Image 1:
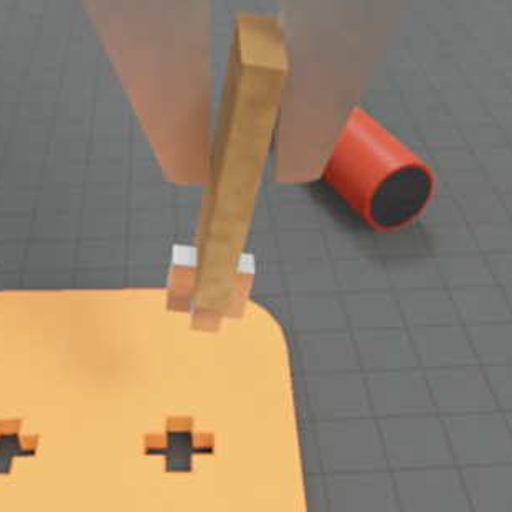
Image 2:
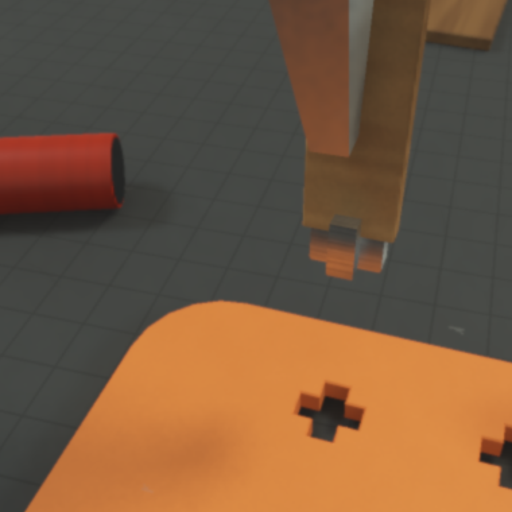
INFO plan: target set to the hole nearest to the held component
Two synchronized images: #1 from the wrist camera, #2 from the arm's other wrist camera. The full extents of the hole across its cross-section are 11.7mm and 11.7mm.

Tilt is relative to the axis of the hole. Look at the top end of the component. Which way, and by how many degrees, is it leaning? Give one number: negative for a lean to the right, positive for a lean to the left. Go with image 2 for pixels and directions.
-2.1°

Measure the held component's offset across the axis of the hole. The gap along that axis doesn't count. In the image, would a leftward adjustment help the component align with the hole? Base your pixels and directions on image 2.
Yes

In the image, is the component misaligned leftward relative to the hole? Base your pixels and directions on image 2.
No

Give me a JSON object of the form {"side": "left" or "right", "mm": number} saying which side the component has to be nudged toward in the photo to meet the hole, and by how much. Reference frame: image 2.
{"side": "left", "mm": 2.1}

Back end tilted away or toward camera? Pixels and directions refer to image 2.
away

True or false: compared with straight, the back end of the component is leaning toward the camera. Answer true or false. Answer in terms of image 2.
false

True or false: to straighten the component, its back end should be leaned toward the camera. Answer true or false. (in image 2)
true

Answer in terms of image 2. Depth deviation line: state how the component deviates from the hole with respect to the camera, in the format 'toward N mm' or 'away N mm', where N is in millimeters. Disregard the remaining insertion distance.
away 4.3 mm

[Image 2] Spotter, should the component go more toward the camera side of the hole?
Yes

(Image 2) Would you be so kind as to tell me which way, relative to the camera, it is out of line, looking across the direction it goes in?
Away from the camera
